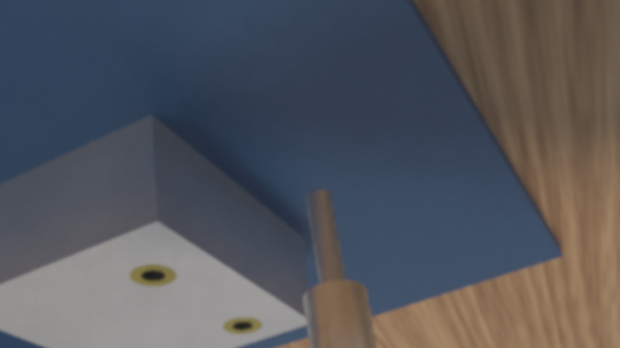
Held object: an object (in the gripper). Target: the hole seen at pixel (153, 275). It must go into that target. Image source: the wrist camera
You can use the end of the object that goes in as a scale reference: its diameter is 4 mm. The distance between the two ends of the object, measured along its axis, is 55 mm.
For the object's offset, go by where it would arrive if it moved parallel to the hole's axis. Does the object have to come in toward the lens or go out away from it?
out
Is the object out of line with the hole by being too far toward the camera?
Yes
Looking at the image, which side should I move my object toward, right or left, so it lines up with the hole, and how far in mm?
Left, 28.5 mm
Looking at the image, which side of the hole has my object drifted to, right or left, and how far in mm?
Right, 28.5 mm
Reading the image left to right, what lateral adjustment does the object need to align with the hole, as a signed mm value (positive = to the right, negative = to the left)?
-28.5 mm
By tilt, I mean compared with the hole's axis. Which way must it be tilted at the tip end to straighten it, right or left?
right
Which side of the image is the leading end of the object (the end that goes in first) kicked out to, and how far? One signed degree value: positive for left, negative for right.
2°
